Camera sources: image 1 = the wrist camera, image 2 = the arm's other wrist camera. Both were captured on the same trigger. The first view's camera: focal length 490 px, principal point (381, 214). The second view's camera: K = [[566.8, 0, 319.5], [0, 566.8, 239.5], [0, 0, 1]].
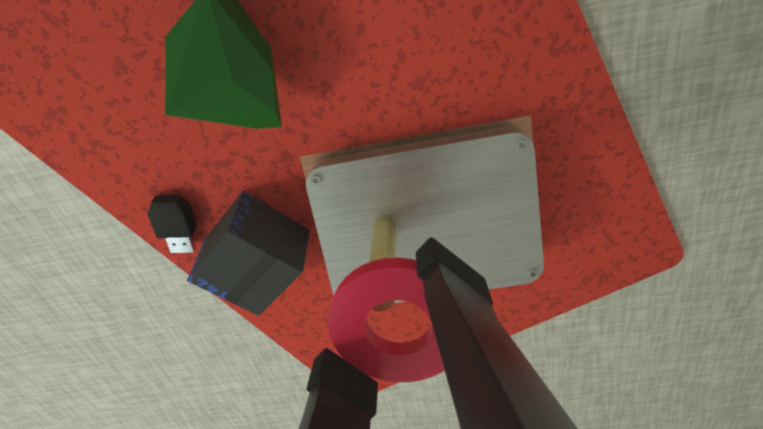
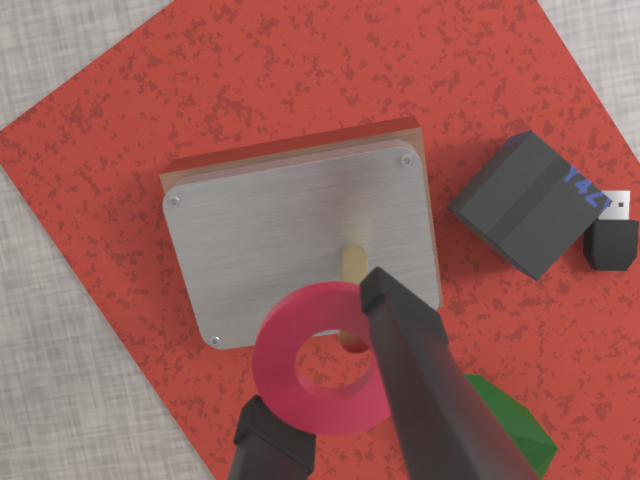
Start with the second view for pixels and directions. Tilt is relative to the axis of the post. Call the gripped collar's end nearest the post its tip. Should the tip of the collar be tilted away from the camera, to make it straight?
No

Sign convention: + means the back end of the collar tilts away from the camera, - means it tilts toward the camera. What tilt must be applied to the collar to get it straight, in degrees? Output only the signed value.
+4

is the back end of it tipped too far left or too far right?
right

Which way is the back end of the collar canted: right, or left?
It's canted right.

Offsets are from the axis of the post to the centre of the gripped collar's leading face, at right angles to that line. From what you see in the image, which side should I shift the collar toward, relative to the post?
The right

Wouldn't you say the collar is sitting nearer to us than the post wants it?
Yes

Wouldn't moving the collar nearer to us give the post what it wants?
No

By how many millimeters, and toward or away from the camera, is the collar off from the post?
0.7 mm toward the camera.
